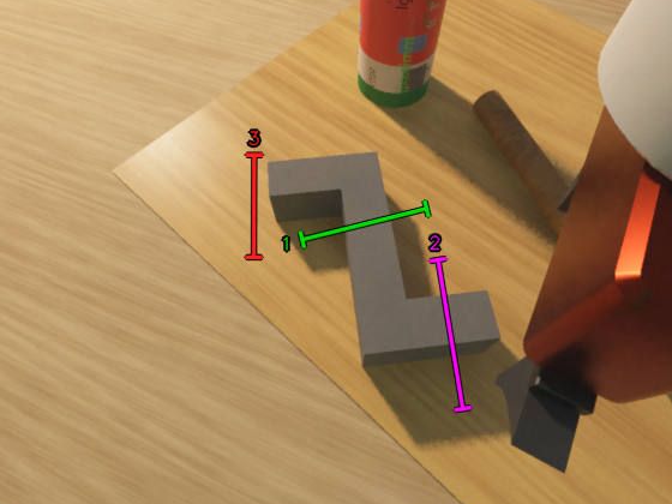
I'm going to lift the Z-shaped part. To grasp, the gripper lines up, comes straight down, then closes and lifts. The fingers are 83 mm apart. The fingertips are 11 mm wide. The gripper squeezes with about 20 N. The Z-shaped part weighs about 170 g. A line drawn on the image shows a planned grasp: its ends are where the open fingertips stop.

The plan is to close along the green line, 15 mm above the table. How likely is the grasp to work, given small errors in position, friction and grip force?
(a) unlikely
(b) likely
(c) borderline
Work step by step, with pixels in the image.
Open fingertips: (302, 239) and (426, 208)
Way in: clear.
The fingers overlap it by 17 mm from their tips.
Width at the pads: 28 mm
Once gripped, the pads press on it about 10° from head-on.
Weight: about 170 g
Center of mass: (370, 252), 21 mm horizontally from the middle of where it's gripped
The pads can hold that.
Answer: b
